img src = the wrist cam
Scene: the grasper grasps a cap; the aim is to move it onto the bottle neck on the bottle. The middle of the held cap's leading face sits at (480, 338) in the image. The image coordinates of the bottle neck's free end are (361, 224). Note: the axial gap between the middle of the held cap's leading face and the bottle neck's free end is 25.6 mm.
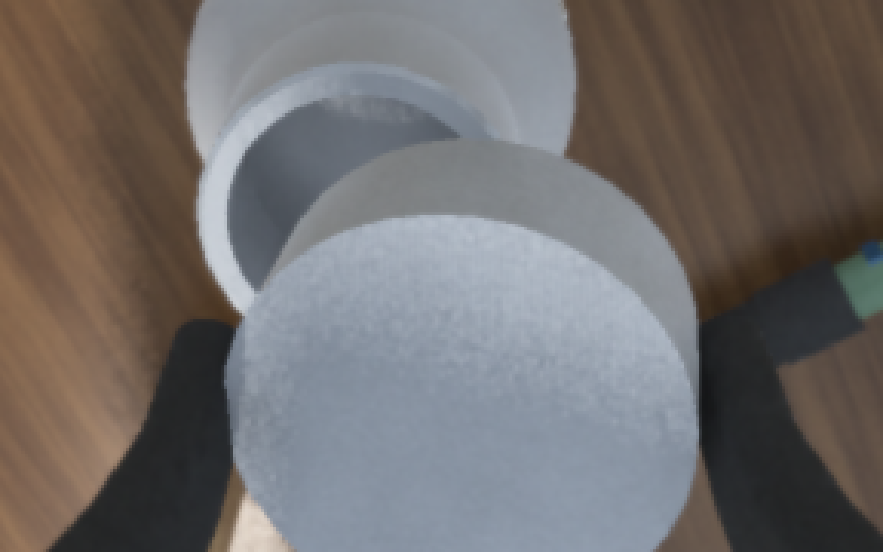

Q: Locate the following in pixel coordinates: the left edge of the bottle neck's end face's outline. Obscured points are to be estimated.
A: (203, 214)
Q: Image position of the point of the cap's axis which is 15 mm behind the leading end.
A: (457, 424)
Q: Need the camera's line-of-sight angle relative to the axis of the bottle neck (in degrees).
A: 24.3 degrees
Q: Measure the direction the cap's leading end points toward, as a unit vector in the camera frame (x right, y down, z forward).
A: [0.16, -0.47, 0.87]
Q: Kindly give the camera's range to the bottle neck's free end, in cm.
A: 16.0 cm
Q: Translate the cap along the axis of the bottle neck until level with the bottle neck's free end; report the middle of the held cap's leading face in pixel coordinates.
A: (477, 226)
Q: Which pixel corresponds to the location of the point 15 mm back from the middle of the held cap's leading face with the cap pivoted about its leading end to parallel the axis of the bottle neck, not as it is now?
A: (482, 422)
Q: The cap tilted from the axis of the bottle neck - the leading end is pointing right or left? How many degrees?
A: Right, 8.1 degrees
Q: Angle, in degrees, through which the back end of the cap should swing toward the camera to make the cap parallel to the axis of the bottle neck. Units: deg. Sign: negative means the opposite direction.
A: 1.6
